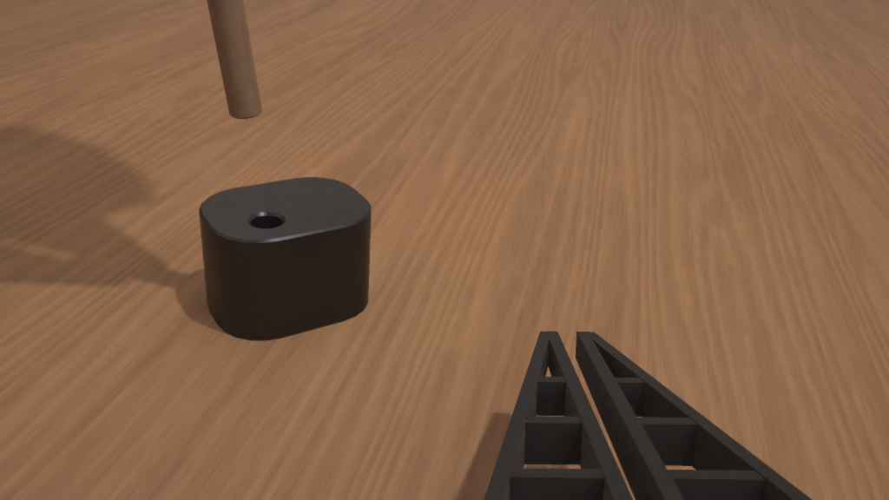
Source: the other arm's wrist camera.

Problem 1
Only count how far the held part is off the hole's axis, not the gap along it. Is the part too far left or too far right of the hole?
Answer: left
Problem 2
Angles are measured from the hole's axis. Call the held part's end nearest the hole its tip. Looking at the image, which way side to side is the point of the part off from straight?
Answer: Right
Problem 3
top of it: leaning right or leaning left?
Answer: left
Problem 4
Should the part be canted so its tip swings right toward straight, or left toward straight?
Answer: Left
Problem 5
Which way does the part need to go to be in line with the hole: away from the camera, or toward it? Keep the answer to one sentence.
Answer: It needs to go toward the camera.
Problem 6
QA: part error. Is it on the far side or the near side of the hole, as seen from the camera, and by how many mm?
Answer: Far side, 3.8 mm
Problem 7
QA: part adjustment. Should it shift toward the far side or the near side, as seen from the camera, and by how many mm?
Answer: Near side, 3.8 mm
